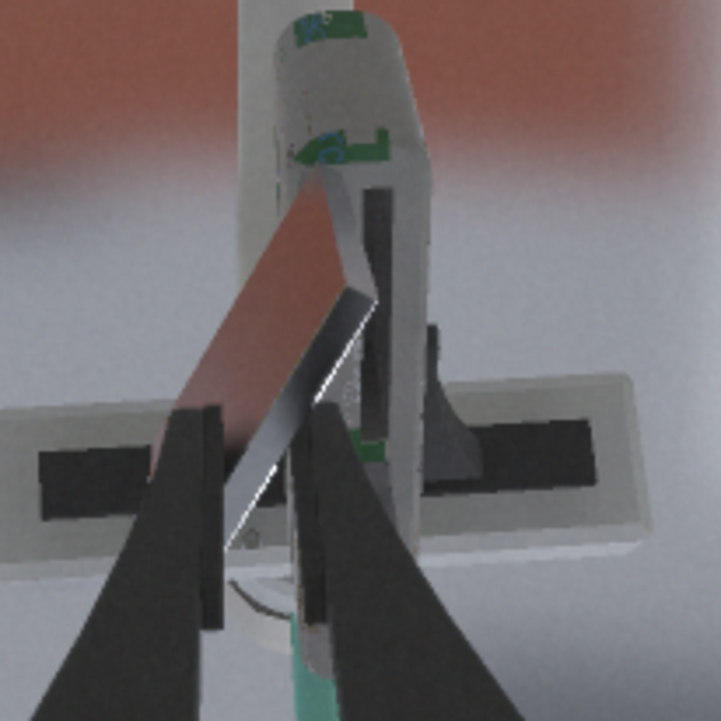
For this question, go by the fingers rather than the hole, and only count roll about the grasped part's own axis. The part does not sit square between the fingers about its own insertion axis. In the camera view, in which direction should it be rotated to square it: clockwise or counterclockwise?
Counterclockwise

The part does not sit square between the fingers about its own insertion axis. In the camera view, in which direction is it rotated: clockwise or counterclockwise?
Clockwise

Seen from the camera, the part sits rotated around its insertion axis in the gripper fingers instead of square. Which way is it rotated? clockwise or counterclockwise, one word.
clockwise

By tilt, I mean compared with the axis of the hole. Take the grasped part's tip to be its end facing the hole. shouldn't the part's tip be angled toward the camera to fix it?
yes

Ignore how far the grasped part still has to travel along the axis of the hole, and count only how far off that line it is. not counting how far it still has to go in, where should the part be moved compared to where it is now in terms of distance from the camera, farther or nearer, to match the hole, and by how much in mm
farther, 11.8 mm

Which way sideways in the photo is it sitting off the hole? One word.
left

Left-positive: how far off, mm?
18.8 mm

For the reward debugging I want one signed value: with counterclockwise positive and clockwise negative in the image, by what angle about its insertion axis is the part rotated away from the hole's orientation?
-32°

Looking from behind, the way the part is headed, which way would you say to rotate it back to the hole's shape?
Counterclockwise.
